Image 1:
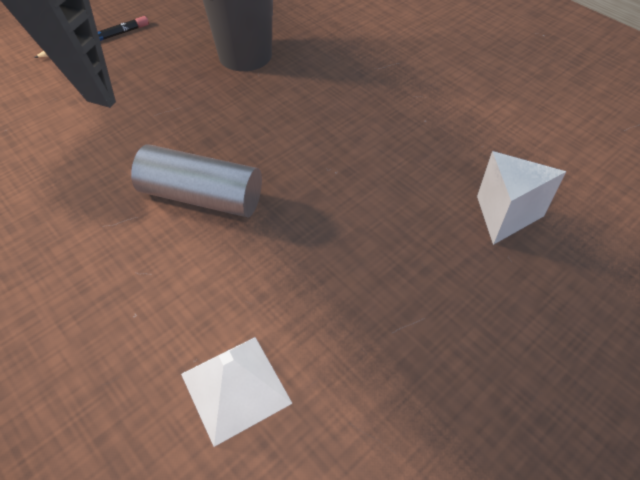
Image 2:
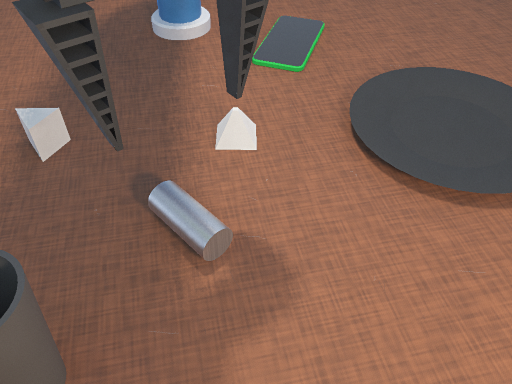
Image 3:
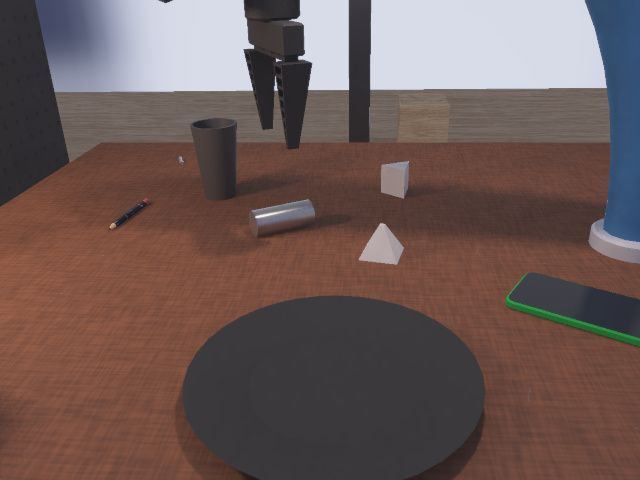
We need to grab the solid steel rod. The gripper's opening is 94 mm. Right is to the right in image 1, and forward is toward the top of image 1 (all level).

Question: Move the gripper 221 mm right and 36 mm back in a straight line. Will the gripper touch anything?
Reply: No.
